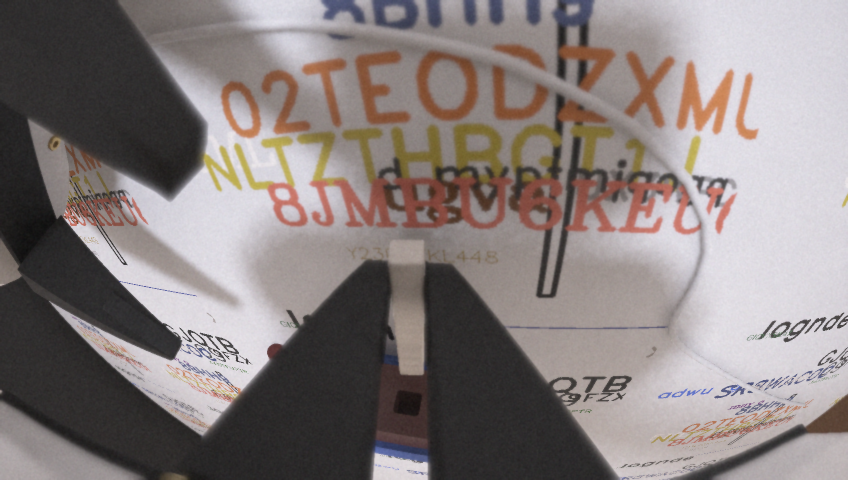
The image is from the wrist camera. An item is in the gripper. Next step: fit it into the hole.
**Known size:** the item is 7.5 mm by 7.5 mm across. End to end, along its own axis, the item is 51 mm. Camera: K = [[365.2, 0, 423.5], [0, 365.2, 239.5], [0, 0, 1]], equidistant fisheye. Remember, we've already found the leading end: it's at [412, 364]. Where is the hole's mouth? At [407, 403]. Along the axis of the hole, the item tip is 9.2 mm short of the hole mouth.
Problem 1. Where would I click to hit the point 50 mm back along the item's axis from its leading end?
[406, 254]
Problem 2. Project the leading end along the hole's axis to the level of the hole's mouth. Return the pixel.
[412, 377]
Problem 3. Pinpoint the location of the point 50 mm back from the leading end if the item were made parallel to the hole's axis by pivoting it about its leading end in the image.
[406, 254]
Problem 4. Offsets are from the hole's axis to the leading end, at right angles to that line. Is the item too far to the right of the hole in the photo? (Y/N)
Y
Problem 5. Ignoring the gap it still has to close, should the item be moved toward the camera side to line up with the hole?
Yes
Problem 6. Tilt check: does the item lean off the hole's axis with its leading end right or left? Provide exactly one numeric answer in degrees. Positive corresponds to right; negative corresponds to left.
0
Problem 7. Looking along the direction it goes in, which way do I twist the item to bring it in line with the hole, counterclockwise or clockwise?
Twist it 9° clockwise.
